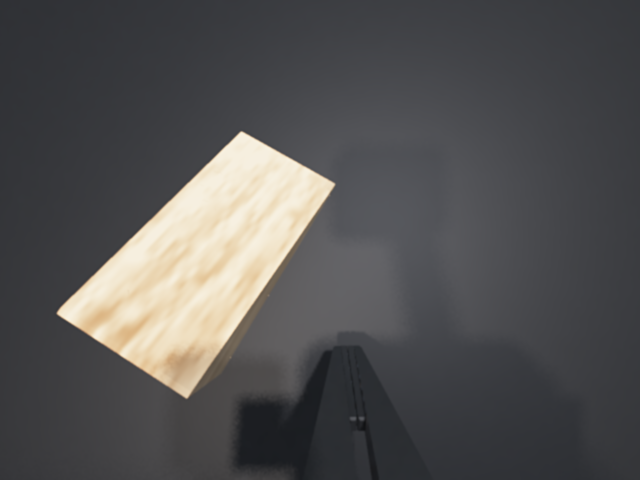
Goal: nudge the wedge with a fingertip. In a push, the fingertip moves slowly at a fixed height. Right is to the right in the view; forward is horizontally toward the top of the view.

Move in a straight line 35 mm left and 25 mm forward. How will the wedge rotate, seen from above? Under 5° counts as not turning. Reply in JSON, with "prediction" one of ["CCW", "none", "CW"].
{"prediction": "CCW"}

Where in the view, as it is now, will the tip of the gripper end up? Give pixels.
(247, 276)

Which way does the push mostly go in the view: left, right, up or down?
left

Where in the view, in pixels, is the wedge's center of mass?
(207, 268)
